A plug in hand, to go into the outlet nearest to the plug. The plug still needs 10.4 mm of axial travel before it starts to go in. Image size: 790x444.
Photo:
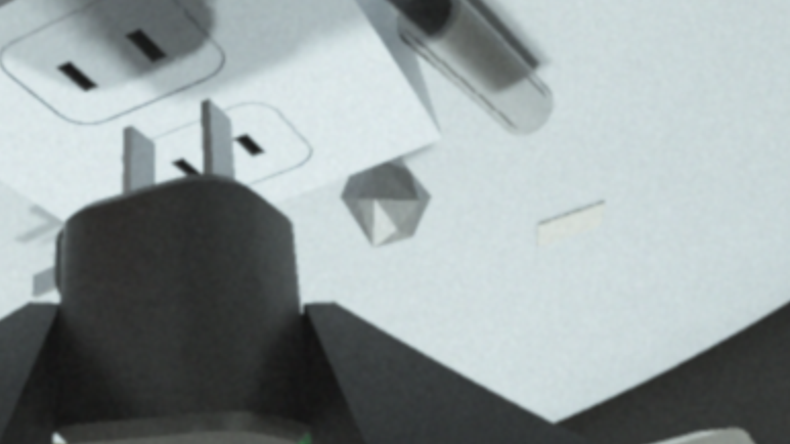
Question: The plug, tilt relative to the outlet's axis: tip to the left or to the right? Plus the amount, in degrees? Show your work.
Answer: Tip at (176, 121)
30 mm back along its center line: (181, 323)
If it were straight, that would be at (190, 317)
The difference has a component of 8.2 px to the left
At about 8.17 px/mm, that's 8.2 / 8.17 = 1.0 mm
Its tail end leans asin(1.0 / 30) = 2° that way, so its tip points to the right
=> right, 2°
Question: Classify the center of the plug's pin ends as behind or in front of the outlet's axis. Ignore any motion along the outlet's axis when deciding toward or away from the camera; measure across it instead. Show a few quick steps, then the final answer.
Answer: Tip at (176, 121), outlet at (111, 61)
Gap along the axis ≈ 10.4 mm
Pushed straight in, it lands at (173, 65)
Its miss has a component of 5.3 px away from the viewer
Scale that way ≈ 4.25 px/mm
Offset = 5.3 / 4.25 = 1.2 mm
=> behind
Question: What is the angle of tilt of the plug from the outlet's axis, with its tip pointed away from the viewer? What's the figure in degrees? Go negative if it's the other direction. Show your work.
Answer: Tip at (176, 121)
30 mm back along its center line: (181, 323)
If it were straight, that would be at (190, 317)
The difference has a component of 5.9 px away from the viewer
At about 2.89 px/mm, that's 5.9 / 2.89 = 2.0 mm
Its tail end leans asin(2.0 / 30) = 4° that way, so its tip points toward the viewer
=> -4
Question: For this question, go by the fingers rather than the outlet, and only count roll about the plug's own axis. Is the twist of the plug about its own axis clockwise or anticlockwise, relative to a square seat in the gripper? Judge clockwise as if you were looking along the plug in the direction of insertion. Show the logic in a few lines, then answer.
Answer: Across its tip, its midline runs from (135, 135) to (220, 106)
Square in the fingers, that would run from (127, 122) to (226, 120)
So it's rolled about 31° anticlockwise
=> anticlockwise
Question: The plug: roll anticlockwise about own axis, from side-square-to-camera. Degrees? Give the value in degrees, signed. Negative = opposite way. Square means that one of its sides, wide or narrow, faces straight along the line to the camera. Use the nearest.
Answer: 31
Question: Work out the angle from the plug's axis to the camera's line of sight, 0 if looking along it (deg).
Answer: 58°
